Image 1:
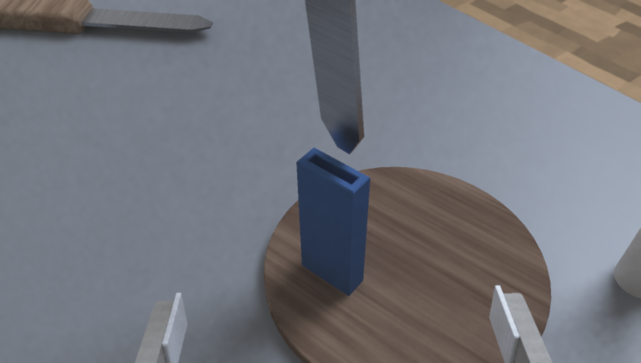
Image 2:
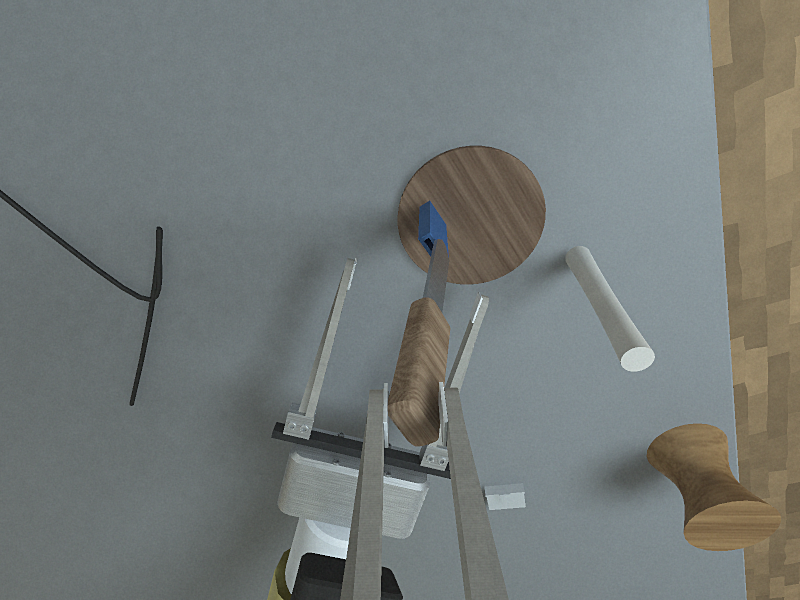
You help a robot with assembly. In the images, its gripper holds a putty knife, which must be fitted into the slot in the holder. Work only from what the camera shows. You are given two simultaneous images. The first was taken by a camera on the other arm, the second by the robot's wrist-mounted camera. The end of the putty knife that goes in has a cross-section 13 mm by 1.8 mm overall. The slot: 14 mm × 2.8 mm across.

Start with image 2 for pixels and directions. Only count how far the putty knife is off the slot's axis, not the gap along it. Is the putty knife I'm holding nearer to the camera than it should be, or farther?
It's nearer than it should be.
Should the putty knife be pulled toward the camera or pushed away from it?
pushed
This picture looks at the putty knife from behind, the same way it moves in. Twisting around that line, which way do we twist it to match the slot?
Counterclockwise.
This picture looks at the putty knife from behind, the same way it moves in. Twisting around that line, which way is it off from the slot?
Clockwise.
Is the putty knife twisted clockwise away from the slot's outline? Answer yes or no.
Yes
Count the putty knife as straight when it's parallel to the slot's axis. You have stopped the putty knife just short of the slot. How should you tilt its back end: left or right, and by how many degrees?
Right, 6°
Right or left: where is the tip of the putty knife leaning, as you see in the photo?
right
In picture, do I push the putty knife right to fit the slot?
No
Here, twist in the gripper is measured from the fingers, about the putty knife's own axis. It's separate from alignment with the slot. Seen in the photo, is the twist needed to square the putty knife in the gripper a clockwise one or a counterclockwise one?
It's a clockwise twist.
